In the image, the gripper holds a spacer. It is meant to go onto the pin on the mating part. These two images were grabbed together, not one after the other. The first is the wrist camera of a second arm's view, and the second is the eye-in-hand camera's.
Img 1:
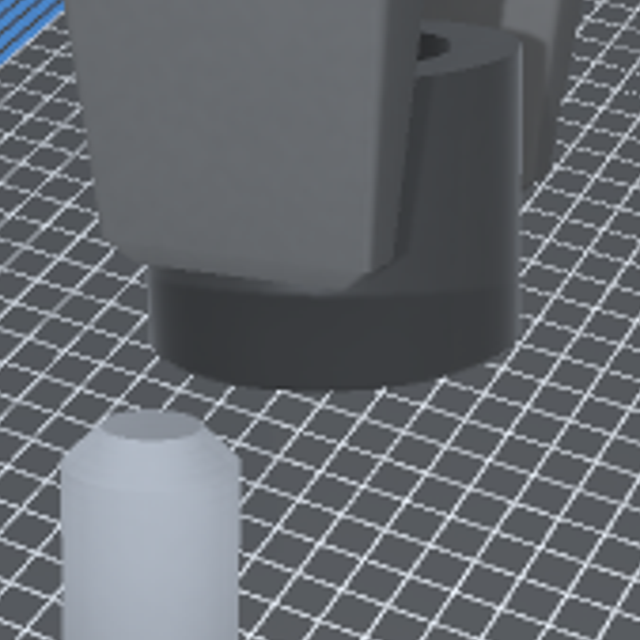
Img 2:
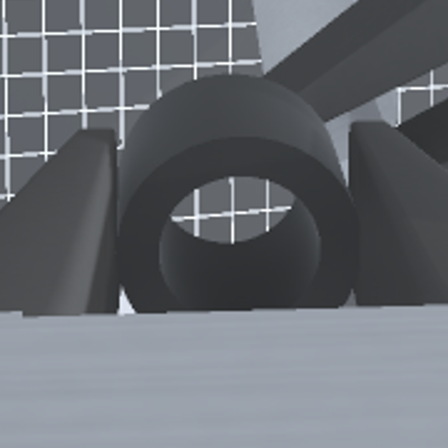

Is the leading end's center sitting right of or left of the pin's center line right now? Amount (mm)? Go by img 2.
Left, 10.3 mm
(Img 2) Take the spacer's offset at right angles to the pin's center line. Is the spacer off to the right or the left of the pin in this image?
The left
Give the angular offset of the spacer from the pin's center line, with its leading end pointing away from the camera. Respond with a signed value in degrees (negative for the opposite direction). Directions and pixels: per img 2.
-3
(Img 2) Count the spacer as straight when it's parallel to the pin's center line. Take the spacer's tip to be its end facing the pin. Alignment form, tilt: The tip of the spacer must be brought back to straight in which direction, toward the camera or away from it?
The tip must be brought back 3° away from the camera.
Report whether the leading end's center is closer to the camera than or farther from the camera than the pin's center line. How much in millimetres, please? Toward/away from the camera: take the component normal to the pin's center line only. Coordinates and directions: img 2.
Closer, 5.7 mm
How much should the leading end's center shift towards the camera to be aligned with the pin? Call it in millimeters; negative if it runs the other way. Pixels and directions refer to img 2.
-5.7
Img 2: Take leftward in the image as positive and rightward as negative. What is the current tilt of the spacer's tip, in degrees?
2°
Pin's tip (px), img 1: (151, 424)
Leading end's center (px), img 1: (334, 337)
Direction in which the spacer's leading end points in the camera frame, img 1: [0.06, 0.94, 0.33]
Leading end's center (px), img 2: (228, 176)
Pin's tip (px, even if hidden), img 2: (364, 210)
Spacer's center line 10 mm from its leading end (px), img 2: (236, 230)
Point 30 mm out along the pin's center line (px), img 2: (417, 391)
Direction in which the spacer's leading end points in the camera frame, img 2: [-0.06, -0.28, 0.96]
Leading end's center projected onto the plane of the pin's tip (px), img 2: (227, 168)
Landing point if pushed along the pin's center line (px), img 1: (332, 375)
